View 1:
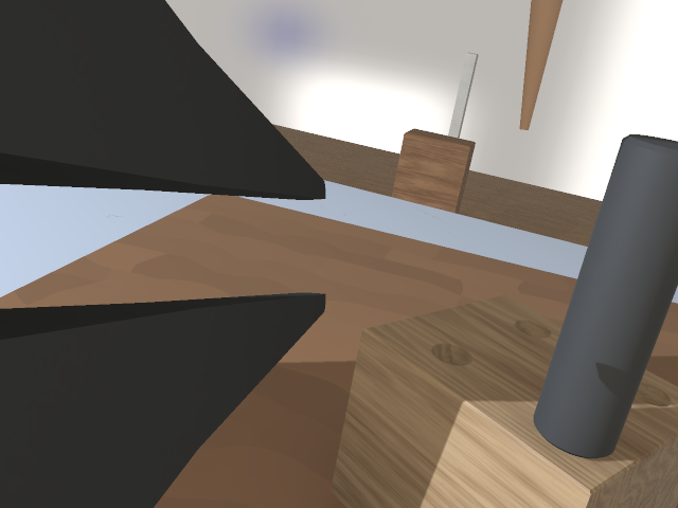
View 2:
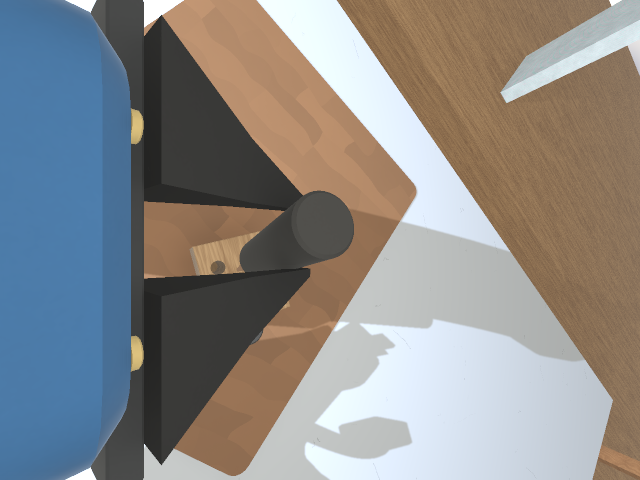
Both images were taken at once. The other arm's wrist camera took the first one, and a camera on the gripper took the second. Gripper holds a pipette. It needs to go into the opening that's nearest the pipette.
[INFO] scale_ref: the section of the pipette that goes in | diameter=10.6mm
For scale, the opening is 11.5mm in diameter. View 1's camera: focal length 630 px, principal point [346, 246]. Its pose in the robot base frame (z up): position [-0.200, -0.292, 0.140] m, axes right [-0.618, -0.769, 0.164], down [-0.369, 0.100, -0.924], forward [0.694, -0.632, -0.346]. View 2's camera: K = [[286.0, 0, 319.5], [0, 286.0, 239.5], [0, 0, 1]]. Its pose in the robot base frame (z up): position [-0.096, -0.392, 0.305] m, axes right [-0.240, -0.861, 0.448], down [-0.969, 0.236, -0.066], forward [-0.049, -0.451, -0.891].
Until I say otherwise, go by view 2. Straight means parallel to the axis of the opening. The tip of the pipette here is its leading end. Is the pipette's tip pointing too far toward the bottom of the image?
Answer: Yes
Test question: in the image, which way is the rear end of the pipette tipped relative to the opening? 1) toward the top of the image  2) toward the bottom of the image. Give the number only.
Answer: 1
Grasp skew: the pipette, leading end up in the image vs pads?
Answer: No
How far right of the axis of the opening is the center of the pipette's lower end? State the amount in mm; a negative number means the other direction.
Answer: +4
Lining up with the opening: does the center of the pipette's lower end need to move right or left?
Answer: Left
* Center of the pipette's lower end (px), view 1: [524, 129]
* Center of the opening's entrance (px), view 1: [451, 354]
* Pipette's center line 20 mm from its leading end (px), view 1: [539, 43]
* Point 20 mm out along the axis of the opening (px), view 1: [468, 288]
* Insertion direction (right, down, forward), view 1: [-0.16, 0.92, 0.35]
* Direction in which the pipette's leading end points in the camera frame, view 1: [-0.11, 0.96, 0.24]
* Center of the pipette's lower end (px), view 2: [238, 269]
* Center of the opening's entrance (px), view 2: [218, 267]
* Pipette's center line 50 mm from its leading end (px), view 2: [258, 258]
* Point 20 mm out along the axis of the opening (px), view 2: [221, 268]
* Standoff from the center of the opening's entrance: 63 mm
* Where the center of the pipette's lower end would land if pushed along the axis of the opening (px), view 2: [223, 267]
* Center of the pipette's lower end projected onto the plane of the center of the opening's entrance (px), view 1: [464, 353]
